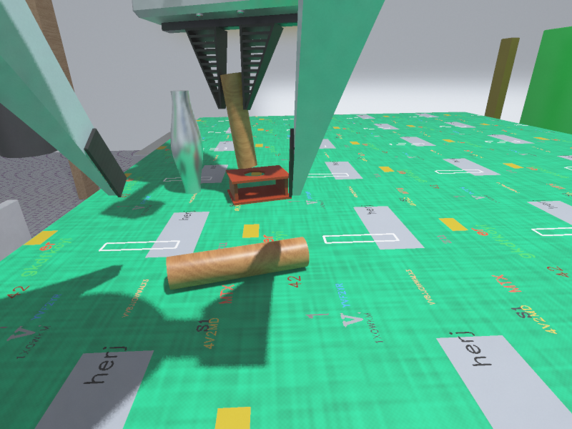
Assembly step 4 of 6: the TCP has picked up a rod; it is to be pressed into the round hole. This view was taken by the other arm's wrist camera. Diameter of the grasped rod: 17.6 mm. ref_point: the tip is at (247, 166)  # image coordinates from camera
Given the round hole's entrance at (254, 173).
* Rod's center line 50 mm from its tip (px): (237, 107)
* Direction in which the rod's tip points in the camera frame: [0.14, 0.92, 0.37]
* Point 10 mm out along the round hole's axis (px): (254, 162)
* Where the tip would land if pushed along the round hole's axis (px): (248, 174)

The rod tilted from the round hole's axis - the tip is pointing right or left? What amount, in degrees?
Right, 7°

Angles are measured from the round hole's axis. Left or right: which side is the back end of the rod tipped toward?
Left

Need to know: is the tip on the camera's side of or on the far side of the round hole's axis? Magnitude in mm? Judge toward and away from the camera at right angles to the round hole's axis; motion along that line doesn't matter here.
Hard to tell from this view: probably between 13.0 mm to the camera's side and 1.0 mm to the far side. I'd look again from closer, or from another side.
